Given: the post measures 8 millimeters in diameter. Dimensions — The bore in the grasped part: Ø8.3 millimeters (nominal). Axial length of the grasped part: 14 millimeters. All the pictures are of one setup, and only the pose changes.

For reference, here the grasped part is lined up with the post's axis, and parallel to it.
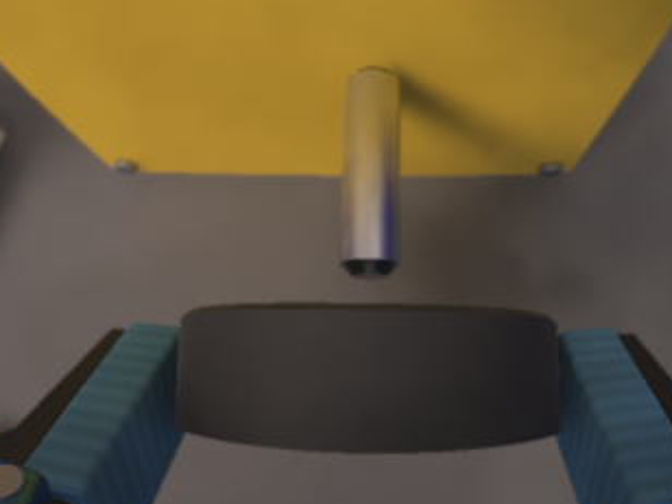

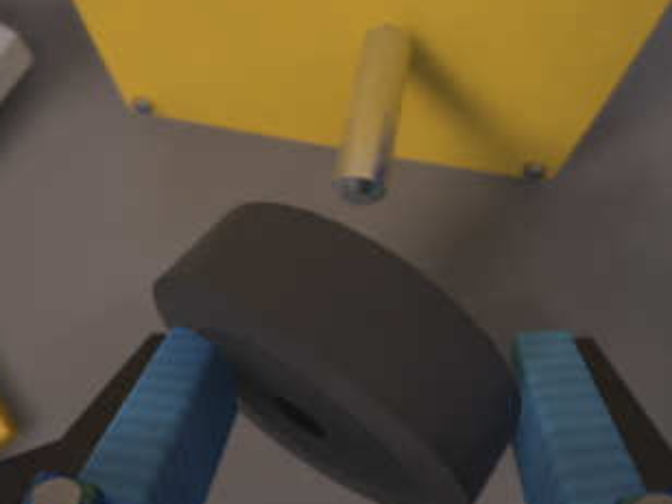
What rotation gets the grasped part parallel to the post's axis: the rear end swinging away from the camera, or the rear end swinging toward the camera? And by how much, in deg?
away, 15 degrees
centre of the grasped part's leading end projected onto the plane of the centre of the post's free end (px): x=382, y=203

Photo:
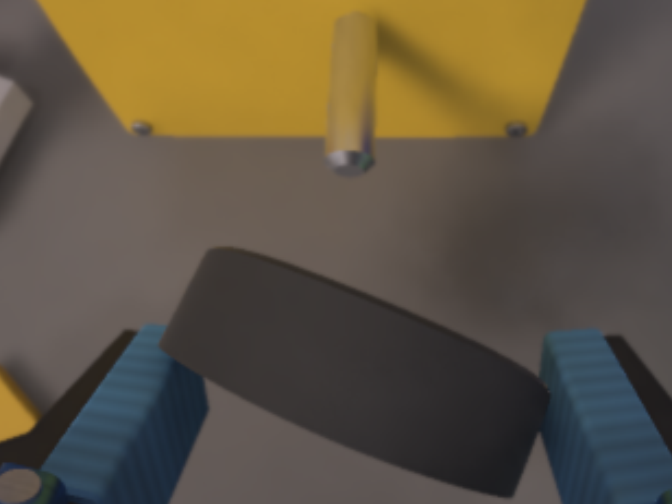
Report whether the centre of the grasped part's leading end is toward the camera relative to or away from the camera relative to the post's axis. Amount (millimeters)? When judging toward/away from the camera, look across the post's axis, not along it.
toward, 8.0 mm
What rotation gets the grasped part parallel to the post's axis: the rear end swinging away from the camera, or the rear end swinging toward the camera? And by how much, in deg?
toward, 3 degrees
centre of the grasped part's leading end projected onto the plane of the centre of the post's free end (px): x=378, y=148

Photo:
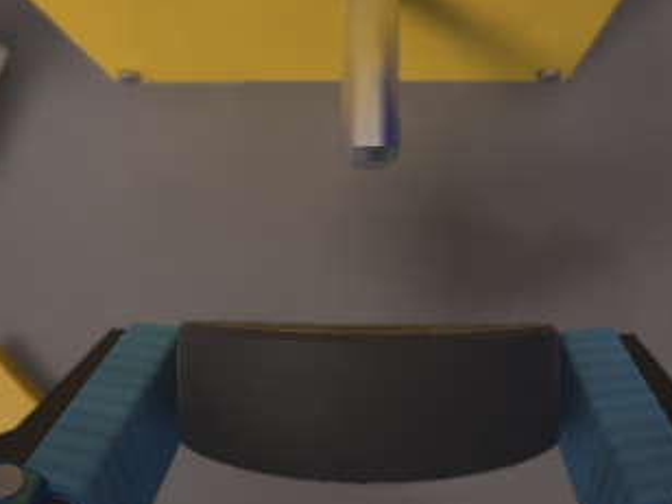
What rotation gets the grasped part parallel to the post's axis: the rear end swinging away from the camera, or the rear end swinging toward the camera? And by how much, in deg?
0 degrees
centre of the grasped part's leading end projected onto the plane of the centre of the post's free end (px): x=370, y=165

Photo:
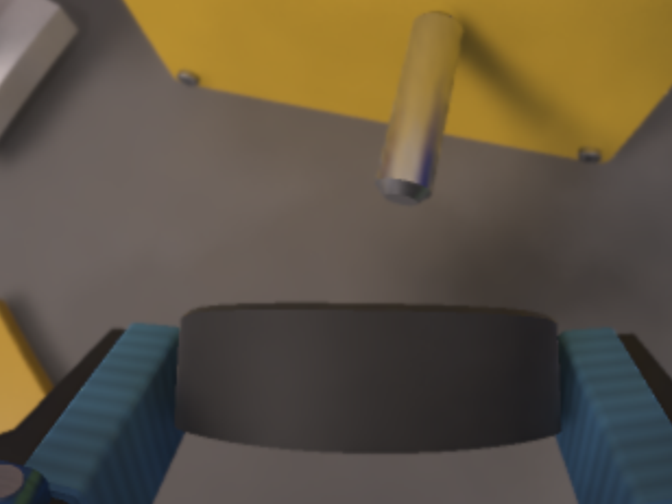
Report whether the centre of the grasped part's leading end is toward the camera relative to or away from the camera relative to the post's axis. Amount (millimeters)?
toward, 1.5 mm
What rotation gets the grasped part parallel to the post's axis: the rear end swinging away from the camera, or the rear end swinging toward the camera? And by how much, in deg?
away, 1 degree
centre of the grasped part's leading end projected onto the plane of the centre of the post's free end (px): x=398, y=196

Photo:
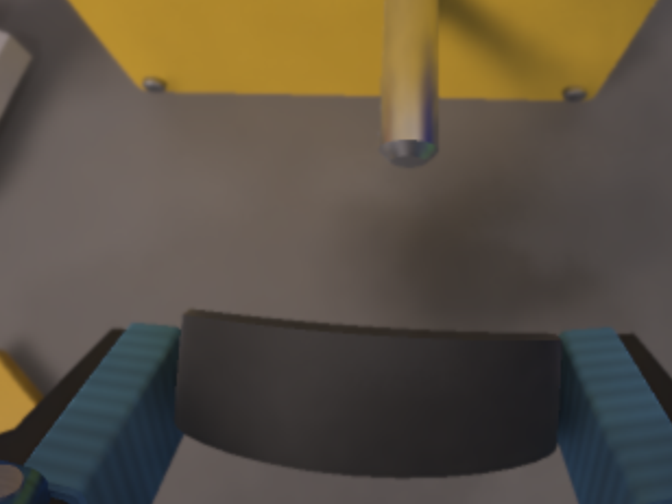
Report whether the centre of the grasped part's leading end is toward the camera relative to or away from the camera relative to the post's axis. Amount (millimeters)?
away, 2.6 mm
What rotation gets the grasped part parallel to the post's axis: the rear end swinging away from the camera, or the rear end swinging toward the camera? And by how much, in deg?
toward, 3 degrees
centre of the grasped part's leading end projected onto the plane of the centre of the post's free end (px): x=378, y=167

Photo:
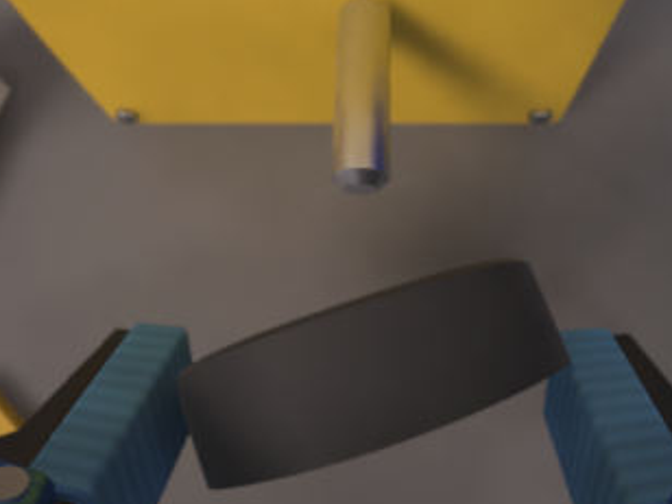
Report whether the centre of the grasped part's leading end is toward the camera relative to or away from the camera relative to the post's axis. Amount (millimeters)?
away, 1.4 mm
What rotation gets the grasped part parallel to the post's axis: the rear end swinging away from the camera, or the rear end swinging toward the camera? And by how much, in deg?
away, 2 degrees
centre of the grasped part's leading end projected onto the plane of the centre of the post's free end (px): x=357, y=192

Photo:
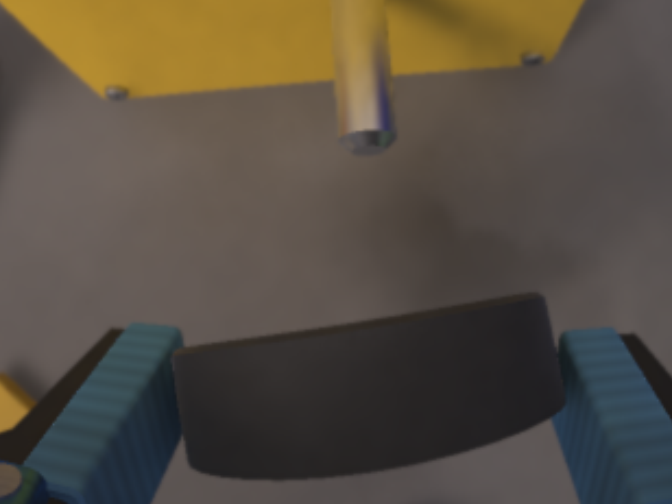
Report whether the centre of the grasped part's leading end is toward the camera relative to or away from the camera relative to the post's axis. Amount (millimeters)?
away, 0.8 mm
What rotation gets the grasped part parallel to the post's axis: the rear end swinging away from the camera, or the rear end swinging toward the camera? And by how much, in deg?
away, 1 degree
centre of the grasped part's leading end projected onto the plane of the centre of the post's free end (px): x=345, y=154
